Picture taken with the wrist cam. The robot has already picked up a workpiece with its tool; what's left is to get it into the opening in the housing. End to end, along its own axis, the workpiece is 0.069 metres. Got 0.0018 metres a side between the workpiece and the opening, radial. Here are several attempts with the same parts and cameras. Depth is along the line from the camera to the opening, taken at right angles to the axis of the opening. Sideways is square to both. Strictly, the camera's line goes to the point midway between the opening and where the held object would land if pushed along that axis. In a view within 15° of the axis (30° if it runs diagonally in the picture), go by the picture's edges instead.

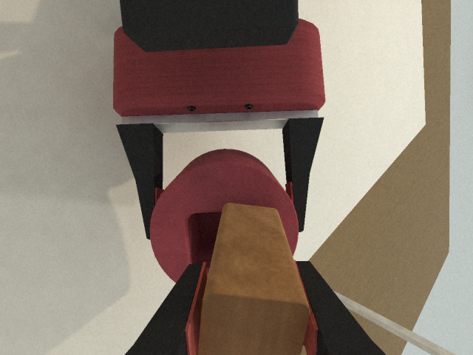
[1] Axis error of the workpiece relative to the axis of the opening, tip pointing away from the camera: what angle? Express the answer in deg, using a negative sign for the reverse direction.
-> -2
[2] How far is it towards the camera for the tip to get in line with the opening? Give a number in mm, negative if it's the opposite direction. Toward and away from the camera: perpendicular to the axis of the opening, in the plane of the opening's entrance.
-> -6.8
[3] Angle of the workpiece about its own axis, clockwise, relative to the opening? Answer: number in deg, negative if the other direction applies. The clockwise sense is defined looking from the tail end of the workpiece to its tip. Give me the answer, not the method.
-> 9
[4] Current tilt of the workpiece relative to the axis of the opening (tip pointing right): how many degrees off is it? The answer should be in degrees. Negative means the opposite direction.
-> 3
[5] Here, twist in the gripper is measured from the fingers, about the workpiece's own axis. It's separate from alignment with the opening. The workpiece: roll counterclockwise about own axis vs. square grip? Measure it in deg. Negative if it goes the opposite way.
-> -9
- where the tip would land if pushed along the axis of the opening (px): (247, 229)
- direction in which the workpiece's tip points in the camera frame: [0.01, -0.25, 0.97]

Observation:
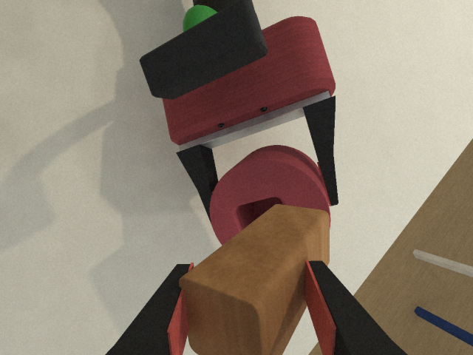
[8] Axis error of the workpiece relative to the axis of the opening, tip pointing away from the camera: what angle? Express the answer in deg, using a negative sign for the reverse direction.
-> -5
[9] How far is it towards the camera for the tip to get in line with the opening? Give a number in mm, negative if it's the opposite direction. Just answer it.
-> -18.5
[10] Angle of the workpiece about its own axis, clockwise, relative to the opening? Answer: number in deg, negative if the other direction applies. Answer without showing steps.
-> 15
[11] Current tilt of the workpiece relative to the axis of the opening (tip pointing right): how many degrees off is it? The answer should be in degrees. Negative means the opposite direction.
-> 18
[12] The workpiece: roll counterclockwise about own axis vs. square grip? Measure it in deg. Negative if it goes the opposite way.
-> 4
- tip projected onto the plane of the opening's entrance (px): (302, 208)
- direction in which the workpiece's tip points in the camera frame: [0.54, -0.25, 0.80]

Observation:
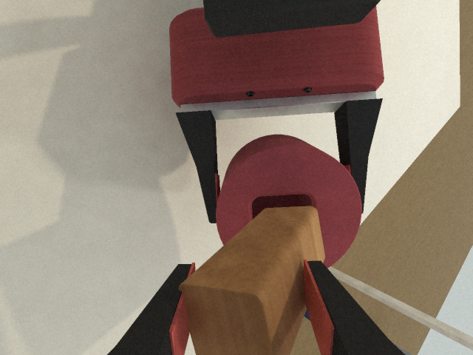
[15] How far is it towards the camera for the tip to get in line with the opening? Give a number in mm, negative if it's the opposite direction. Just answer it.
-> 1.5
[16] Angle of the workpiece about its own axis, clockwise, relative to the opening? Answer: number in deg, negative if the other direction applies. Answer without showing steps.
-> -9
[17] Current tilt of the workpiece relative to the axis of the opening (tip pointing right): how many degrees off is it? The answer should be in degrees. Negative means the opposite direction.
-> 25
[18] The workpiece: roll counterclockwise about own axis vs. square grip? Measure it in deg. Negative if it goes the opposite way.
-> 11
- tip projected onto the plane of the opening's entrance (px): (289, 224)
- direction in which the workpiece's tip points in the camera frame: [0.46, -0.24, 0.86]

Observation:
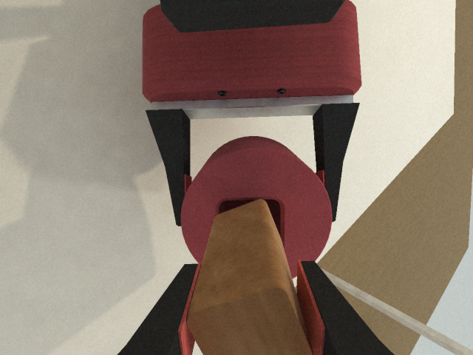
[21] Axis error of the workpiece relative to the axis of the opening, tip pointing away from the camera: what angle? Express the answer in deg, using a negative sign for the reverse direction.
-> 0
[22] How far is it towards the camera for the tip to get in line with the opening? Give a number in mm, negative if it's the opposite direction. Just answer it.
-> 0.3
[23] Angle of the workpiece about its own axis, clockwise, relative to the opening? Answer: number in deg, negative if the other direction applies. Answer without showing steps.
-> -20
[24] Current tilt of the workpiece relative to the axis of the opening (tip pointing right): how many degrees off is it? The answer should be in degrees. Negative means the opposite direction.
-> 0
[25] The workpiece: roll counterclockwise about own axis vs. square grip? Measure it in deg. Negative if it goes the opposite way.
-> 20
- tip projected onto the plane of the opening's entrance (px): (248, 230)
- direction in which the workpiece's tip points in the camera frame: [0.01, -0.25, 0.97]
